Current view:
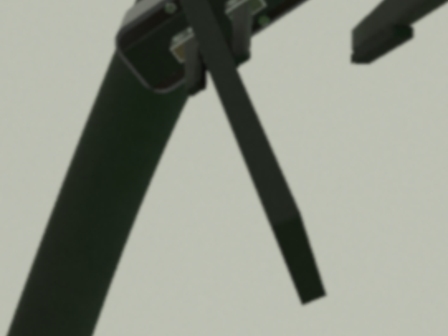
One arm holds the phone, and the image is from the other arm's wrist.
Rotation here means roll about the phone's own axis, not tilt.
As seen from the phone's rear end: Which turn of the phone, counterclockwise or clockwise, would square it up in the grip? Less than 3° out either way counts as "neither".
Clockwise
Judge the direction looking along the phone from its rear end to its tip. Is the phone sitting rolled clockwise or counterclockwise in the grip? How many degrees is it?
18° counterclockwise
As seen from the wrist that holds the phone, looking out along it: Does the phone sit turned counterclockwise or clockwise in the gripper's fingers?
Counterclockwise
